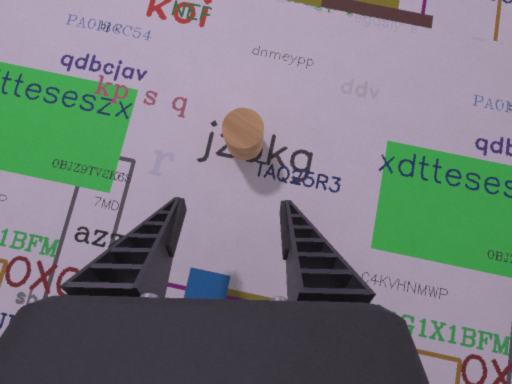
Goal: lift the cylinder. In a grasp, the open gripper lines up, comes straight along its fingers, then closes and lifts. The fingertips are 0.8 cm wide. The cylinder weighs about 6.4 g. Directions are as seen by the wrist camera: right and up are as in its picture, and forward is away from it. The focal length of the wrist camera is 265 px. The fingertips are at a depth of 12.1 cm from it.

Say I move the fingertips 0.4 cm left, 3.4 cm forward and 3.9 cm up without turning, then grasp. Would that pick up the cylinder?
Yes.

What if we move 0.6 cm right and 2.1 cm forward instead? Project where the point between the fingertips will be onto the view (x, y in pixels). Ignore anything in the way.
(247, 202)

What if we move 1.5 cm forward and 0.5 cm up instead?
(235, 193)
